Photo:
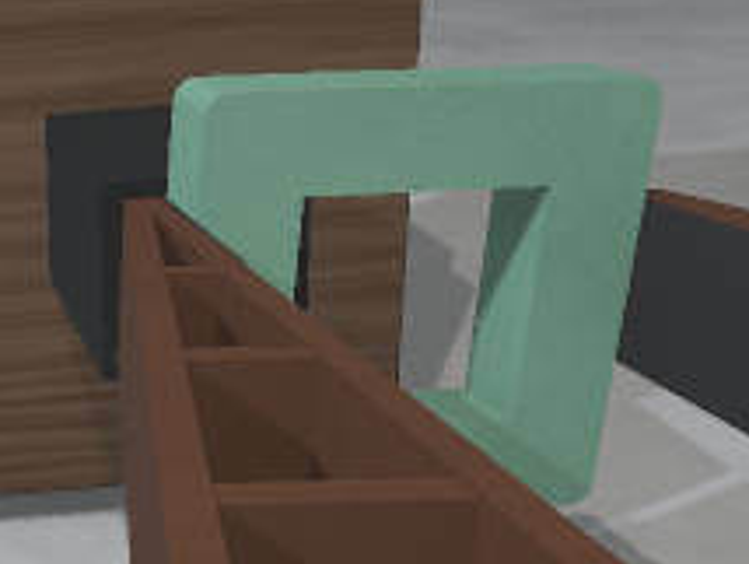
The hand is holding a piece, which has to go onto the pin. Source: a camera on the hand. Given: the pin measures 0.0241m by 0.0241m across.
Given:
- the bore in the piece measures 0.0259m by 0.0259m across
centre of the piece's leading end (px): [368, 285]
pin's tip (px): [205, 275]
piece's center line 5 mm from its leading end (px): [390, 300]
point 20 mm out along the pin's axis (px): [258, 337]
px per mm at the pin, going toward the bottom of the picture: 8.2
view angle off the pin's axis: 24°
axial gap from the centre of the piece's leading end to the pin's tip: 9.7 mm
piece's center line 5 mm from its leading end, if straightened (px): [386, 300]
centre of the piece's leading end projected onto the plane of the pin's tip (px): [336, 258]

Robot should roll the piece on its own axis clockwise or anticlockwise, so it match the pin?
anticlockwise

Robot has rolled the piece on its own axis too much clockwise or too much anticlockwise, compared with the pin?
clockwise

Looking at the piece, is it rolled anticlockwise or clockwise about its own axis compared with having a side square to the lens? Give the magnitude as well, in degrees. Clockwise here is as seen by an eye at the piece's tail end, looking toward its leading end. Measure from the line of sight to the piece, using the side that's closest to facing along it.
33° anticlockwise

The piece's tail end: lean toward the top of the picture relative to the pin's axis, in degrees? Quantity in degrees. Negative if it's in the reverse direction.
0

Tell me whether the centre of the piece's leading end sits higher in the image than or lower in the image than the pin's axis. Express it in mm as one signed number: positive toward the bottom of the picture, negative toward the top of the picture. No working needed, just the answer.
-1.9
